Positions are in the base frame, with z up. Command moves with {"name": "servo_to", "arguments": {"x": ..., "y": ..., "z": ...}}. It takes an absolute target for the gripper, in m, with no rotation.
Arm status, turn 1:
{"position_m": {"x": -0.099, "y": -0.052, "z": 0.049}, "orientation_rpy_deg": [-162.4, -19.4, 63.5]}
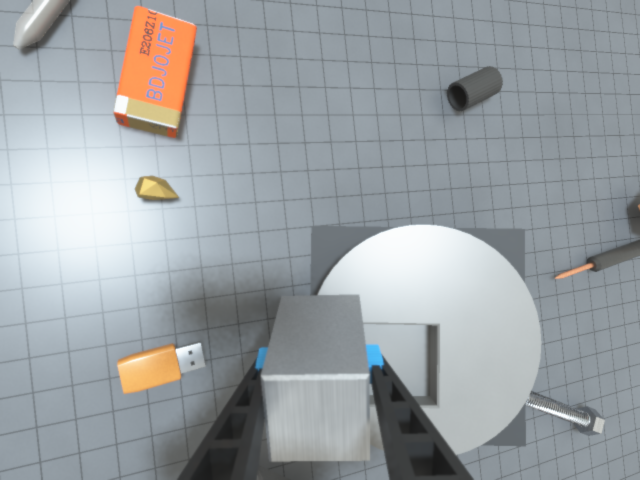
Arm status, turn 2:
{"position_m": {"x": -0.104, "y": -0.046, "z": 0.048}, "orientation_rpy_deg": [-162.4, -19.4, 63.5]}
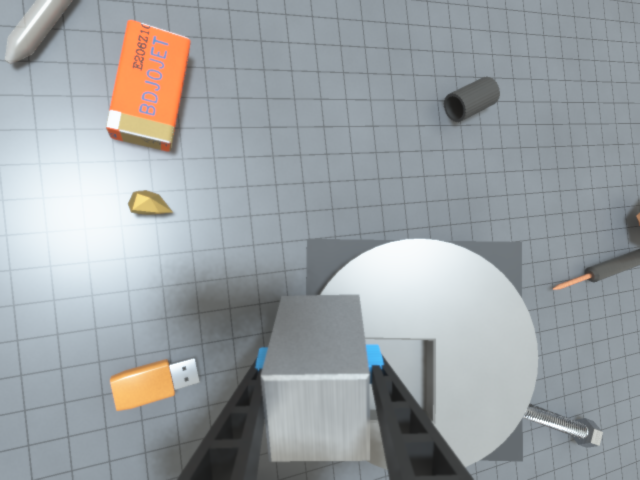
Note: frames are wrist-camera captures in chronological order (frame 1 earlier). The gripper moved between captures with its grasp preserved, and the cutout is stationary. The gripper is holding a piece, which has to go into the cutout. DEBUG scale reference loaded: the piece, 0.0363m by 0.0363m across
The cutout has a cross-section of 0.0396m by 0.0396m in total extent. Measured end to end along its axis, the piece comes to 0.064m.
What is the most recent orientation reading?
[-162.4, -19.4, 63.5]
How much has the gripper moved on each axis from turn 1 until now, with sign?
{"x": -0.005, "y": 0.006, "z": -0.001}
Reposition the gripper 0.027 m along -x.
{"name": "servo_to", "arguments": {"x": -0.131, "y": -0.046, "z": 0.048}}
